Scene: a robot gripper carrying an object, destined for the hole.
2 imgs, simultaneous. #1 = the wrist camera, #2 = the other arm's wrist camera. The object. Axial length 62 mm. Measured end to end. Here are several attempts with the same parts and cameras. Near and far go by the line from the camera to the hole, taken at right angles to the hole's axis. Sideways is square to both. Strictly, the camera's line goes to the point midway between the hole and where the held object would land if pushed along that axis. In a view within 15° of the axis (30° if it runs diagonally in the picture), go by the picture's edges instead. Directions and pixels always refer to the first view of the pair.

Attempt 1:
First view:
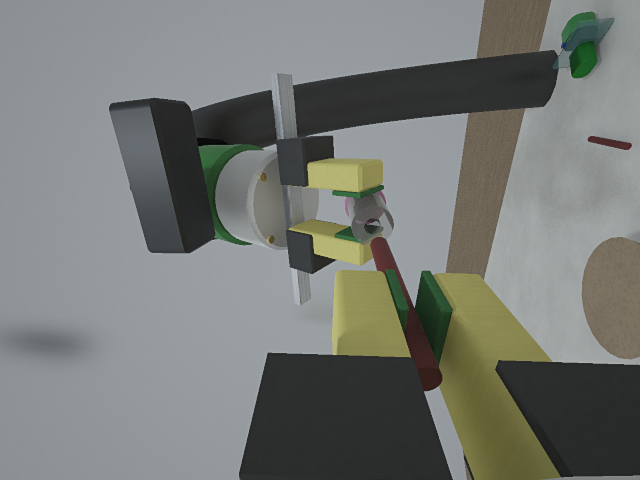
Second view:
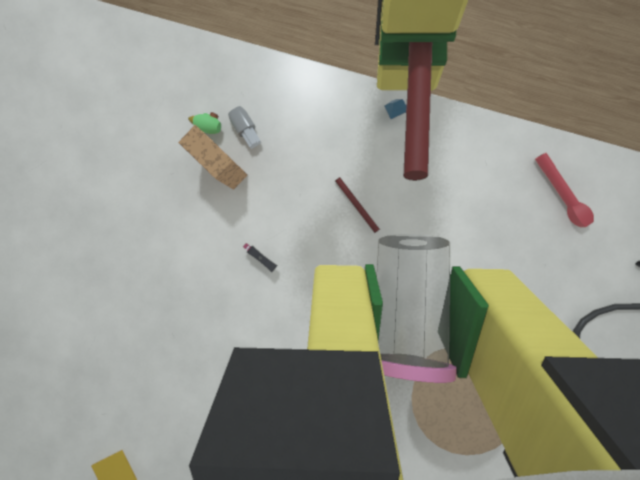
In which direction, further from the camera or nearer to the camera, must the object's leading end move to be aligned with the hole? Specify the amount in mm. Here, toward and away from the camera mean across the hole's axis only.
0 mm
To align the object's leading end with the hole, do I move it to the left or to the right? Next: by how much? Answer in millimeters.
0 mm
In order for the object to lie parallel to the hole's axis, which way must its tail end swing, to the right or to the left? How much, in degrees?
0°
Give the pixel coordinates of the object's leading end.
[378, 244]
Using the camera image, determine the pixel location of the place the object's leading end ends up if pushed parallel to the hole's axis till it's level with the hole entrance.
[372, 226]
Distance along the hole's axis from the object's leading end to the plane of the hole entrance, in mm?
19 mm

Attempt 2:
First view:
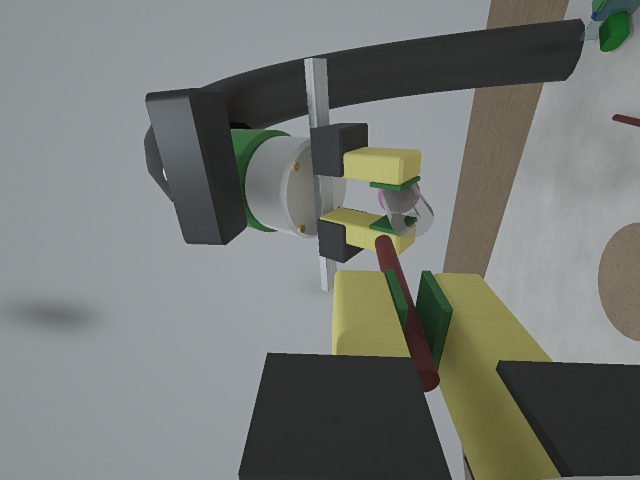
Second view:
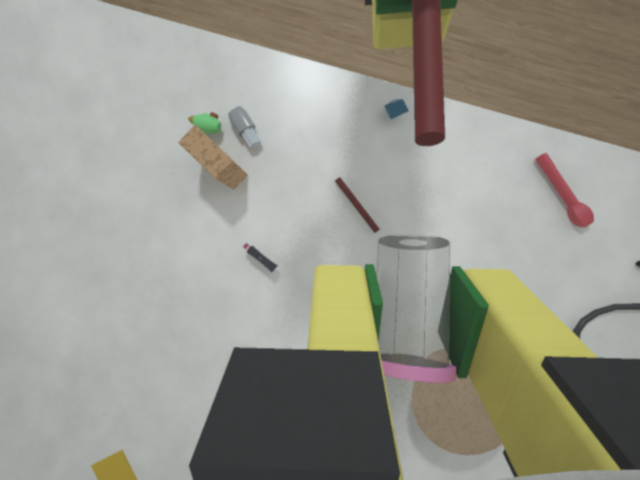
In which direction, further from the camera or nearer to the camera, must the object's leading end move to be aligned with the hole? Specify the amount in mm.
7 mm further
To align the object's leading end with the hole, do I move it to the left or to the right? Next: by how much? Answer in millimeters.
14 mm right
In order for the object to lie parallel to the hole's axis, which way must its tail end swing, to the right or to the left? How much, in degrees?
0°
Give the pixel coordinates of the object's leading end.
[383, 242]
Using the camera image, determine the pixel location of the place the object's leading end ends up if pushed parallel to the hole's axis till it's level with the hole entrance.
[376, 219]
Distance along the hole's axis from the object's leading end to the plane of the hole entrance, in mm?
20 mm

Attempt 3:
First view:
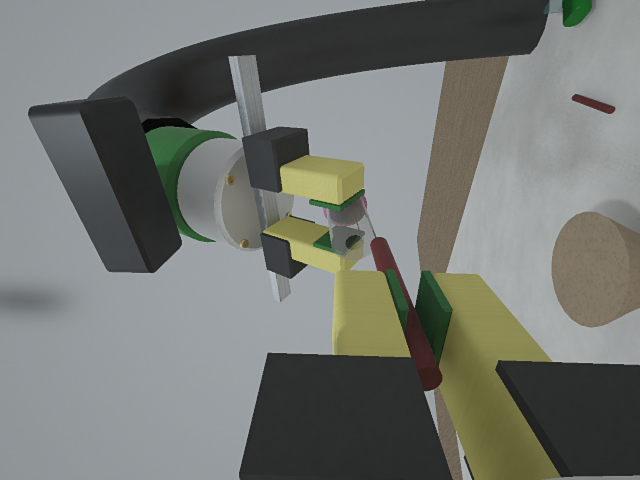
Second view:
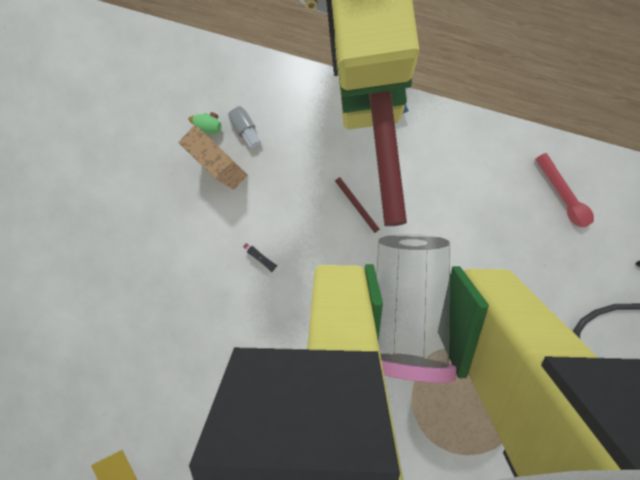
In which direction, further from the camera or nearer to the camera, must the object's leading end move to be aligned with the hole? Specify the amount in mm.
1 mm further
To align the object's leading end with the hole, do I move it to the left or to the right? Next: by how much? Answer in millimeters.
9 mm left
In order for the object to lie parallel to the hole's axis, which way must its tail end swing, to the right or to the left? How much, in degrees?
1° right
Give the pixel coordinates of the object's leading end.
[378, 244]
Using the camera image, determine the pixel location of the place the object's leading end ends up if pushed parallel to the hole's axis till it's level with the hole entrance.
[375, 234]
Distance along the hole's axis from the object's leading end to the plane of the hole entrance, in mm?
7 mm

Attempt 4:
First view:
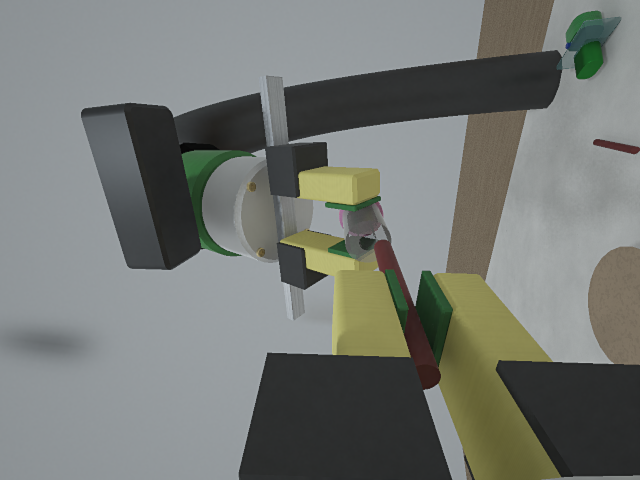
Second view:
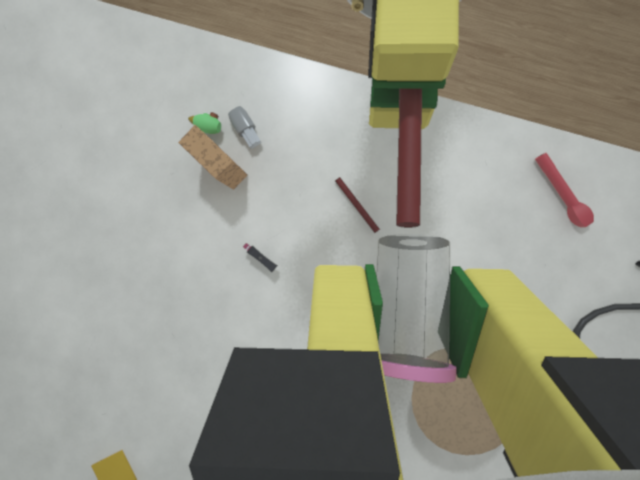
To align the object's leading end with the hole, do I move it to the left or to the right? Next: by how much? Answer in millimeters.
5 mm left
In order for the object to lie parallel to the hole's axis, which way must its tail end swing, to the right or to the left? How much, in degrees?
1° right
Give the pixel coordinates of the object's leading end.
[382, 247]
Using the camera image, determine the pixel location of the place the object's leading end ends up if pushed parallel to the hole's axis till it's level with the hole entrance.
[380, 240]
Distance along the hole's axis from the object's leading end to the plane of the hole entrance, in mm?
6 mm

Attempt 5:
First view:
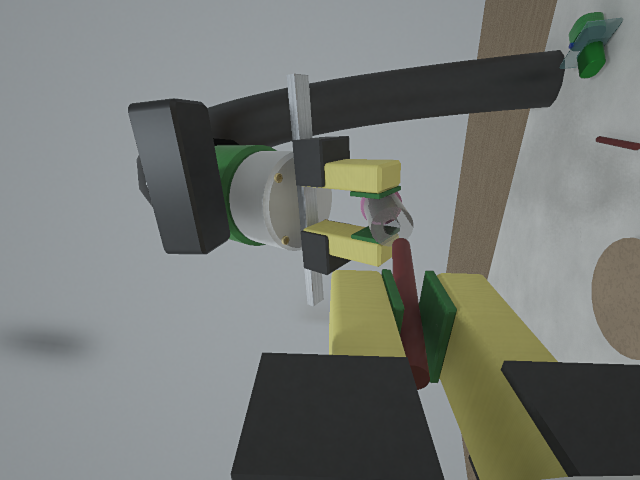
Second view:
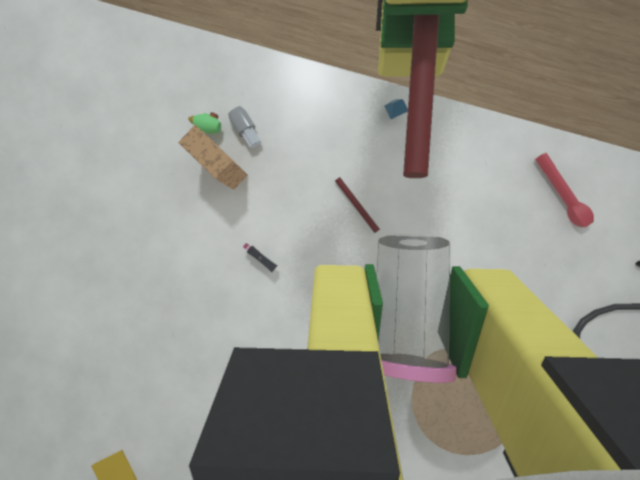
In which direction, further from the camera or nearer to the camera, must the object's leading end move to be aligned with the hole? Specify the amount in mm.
0 mm
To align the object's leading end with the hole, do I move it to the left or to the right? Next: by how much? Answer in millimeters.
0 mm
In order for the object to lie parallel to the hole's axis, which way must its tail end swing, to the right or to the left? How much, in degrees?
9° right
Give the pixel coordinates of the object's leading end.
[401, 245]
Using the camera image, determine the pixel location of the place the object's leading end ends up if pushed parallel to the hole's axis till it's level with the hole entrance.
[391, 227]
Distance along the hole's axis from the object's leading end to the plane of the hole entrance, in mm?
19 mm
